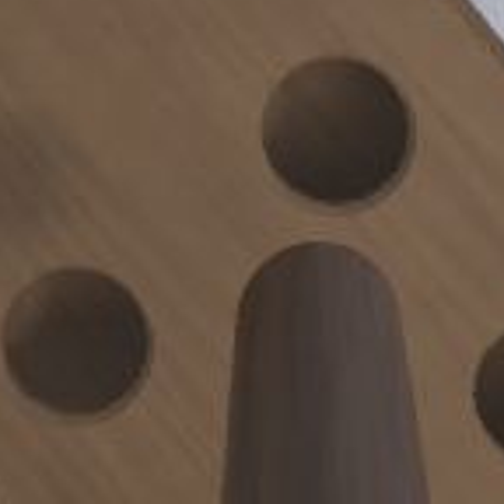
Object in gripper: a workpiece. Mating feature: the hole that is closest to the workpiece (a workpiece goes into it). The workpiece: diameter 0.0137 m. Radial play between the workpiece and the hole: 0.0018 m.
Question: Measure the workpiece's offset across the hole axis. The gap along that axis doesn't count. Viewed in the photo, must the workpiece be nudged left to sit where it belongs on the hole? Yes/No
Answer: No

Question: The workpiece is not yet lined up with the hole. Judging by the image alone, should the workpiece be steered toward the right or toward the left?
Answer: Toward the right

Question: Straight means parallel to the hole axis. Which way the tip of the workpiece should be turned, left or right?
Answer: It should be turned to the right.
